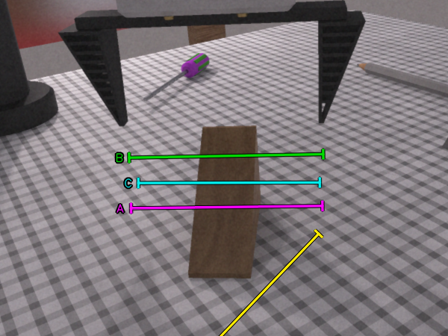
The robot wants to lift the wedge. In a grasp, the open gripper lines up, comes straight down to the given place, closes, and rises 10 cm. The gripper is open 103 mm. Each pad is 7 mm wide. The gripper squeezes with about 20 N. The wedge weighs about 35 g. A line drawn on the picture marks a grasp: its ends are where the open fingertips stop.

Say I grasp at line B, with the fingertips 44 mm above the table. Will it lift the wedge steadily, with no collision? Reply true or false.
false
